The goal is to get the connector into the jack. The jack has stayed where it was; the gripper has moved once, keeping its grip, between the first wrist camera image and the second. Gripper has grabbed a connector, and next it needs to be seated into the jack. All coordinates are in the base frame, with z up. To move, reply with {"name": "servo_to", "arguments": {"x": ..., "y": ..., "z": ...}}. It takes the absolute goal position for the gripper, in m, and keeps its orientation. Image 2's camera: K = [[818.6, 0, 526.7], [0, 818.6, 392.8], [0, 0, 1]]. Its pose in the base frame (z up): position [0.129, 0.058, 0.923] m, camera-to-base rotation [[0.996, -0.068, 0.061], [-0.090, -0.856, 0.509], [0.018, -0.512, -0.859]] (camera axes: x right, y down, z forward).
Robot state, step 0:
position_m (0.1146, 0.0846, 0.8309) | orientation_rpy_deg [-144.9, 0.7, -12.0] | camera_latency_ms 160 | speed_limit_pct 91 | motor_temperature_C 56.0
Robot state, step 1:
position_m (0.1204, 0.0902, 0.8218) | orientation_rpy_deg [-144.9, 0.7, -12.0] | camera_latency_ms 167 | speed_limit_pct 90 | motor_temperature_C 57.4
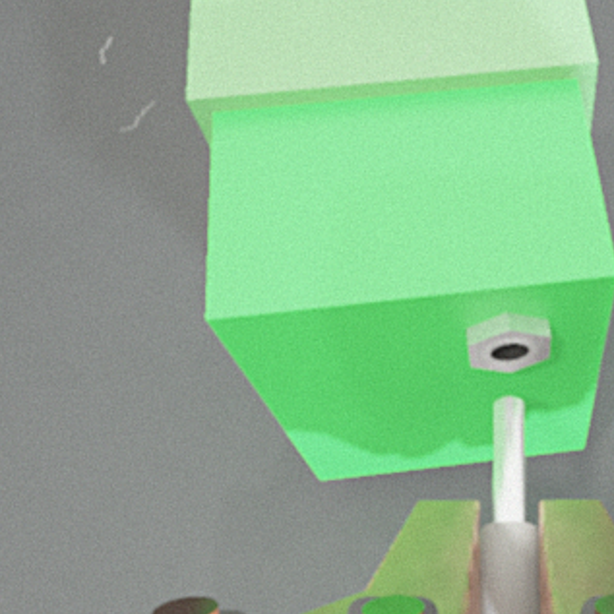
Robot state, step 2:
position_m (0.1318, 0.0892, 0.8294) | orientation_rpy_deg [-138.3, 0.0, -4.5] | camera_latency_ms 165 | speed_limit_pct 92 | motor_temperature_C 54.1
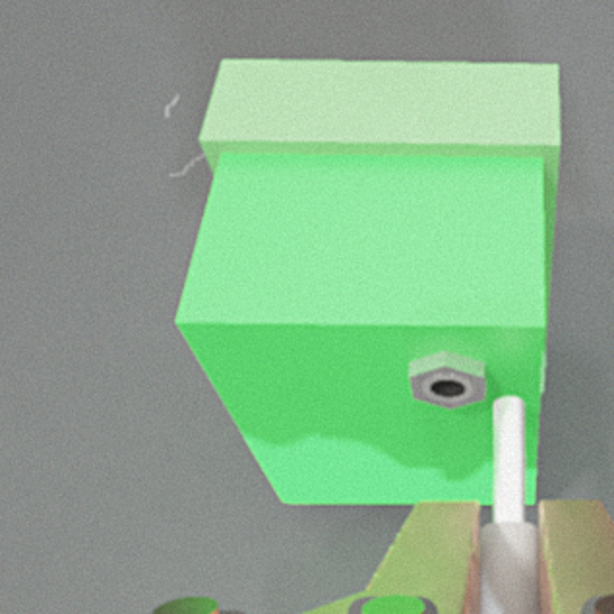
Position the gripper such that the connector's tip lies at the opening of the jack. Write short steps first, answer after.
Now at (0.1318, 0.0892, 0.8294)
Move by (-0.0079, 0.0019, 0.0011)
x: 0.1318 - 0.0079 = 0.1239
y: 0.0892 + 0.0019 = 0.0911
z: 0.8294 + 0.0011 = 0.8305
So: {"name": "servo_to", "arguments": {"x": 0.1239, "y": 0.0911, "z": 0.8305}}

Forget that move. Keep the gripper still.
{"name": "servo_to", "arguments": {"x": 0.1318, "y": 0.0892, "z": 0.8294}}
